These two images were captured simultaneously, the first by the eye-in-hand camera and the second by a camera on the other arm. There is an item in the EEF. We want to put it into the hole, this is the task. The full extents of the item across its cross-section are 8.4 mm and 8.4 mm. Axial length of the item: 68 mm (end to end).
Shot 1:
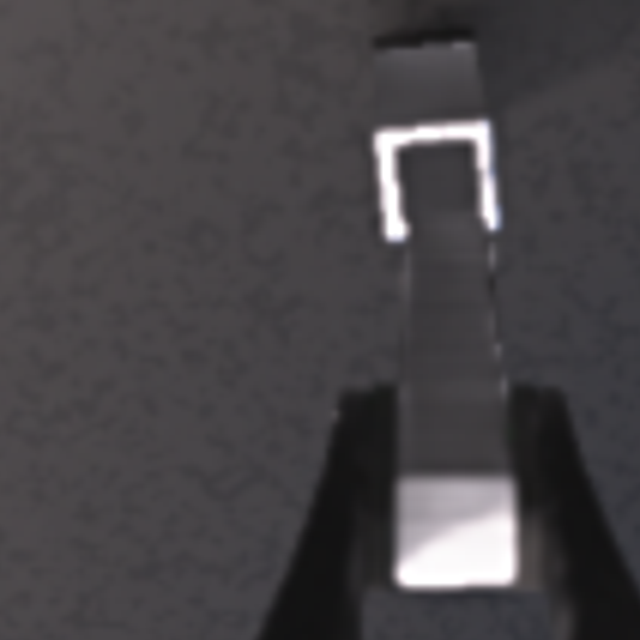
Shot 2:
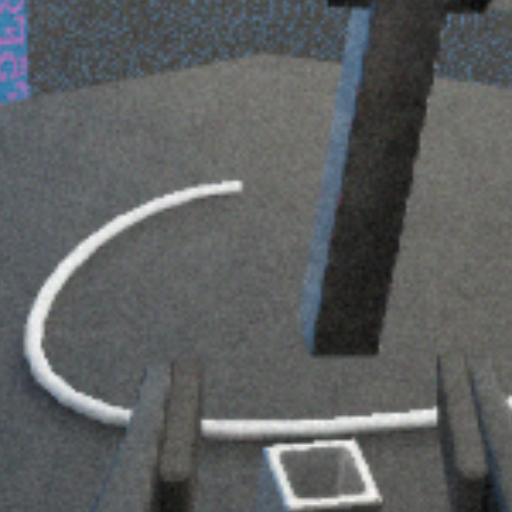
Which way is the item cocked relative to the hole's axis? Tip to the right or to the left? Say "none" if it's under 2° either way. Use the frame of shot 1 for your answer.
none
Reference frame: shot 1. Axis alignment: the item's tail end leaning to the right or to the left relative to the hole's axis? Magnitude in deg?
Left, 1°
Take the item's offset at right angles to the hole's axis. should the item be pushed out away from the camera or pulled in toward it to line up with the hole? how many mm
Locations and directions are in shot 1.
pulled in toward the camera, 2 mm
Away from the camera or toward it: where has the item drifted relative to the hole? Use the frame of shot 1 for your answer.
Away from it
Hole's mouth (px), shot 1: [438, 180]
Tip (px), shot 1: [446, 253]
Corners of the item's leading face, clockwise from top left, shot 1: [404, 213], [488, 212], [488, 292], [405, 293]
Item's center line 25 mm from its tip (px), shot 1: [449, 336]
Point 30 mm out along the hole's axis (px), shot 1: [447, 265]
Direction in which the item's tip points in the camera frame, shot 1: [-0.01, -0.36, 0.93]
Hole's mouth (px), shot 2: [322, 472]
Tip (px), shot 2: [338, 335]
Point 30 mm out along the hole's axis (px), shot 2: [353, 277]
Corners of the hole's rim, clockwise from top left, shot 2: [275, 450], [348, 444], [370, 494], [295, 501]
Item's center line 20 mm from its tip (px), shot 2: [364, 195]
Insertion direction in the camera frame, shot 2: [-0.12, 0.78, 0.61]
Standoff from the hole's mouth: 20 mm
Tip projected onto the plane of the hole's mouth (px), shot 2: [318, 462]
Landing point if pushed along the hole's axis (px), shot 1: [440, 197]
